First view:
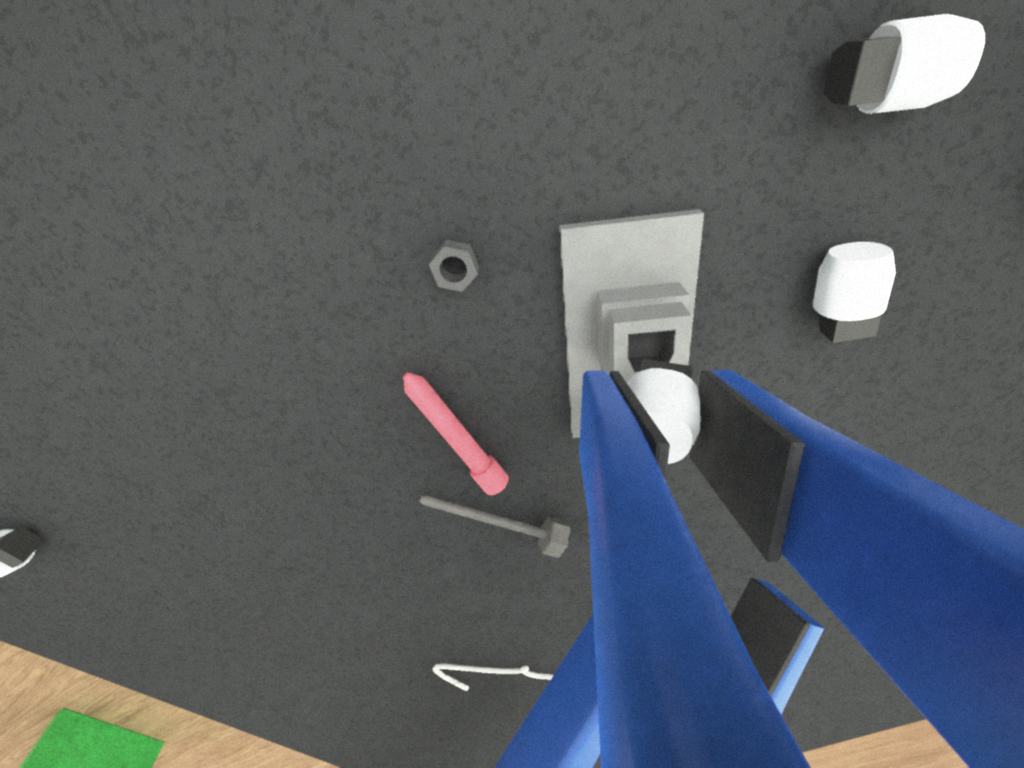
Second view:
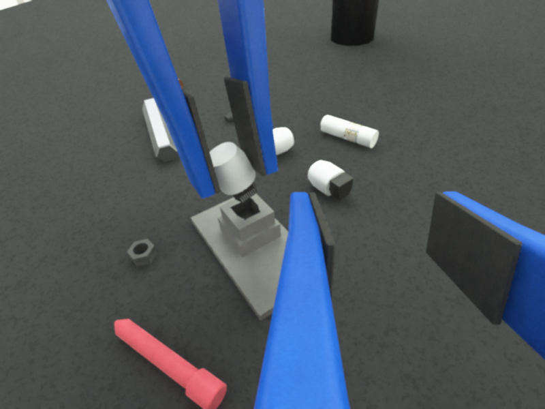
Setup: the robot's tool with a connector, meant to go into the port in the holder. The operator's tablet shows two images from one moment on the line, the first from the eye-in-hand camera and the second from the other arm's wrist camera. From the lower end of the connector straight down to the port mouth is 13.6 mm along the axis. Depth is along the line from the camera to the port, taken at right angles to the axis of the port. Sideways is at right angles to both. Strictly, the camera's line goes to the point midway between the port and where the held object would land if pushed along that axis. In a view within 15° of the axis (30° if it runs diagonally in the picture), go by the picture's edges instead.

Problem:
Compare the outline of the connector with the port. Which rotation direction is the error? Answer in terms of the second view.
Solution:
Clockwise

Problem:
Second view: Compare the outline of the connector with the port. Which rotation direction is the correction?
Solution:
Counterclockwise

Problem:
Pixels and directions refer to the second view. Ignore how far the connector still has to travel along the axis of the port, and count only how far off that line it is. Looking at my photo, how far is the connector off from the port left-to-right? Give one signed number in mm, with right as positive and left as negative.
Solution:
+1 mm

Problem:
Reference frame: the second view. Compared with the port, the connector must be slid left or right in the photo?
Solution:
Left

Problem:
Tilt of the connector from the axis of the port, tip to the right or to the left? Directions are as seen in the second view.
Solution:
right

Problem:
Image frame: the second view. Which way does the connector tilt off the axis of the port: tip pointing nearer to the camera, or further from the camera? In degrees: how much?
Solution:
further, 3 deg

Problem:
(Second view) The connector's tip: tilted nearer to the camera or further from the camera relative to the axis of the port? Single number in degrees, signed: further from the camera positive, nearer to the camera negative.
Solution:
+3

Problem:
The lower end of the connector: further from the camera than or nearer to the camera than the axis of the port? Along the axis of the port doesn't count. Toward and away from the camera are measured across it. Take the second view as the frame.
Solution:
nearer

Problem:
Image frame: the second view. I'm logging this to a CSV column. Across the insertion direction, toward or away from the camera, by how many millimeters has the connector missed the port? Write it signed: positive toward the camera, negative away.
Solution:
1
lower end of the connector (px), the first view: [662, 381]
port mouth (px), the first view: [650, 352]
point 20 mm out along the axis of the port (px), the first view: [669, 390]
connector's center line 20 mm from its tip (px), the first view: [658, 423]
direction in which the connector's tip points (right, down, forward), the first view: [0.31, -0.50, 0.81]
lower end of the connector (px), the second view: [245, 191]
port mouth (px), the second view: [246, 209]
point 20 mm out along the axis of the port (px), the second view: [241, 180]
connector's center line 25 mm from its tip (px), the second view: [222, 156]
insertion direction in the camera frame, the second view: [0.06, 0.72, 0.69]
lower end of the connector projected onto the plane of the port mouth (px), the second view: [248, 210]
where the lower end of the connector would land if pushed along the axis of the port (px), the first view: [650, 356]
